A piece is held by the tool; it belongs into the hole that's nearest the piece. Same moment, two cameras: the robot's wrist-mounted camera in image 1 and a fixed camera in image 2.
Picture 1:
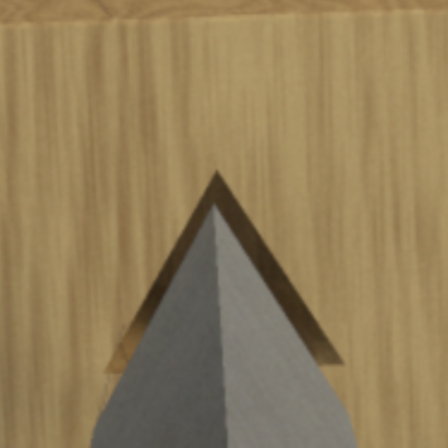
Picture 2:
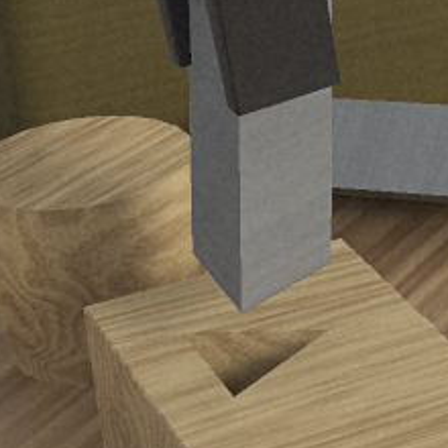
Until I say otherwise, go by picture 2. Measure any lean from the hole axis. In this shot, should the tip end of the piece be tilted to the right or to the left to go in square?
It should be tilted to the right.
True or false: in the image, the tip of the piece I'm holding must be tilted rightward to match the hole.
True
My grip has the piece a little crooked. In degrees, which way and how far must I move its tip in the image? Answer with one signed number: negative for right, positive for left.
-6°
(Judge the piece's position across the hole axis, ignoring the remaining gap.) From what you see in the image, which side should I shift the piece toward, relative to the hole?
The left
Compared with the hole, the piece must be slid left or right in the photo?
Left
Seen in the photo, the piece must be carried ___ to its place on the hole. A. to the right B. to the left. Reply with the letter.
B
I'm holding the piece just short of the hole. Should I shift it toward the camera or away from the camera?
I should shift it toward the camera.
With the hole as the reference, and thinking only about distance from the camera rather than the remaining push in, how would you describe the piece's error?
Further from the camera than the target
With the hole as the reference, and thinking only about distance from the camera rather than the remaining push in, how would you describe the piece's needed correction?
Closer to the camera
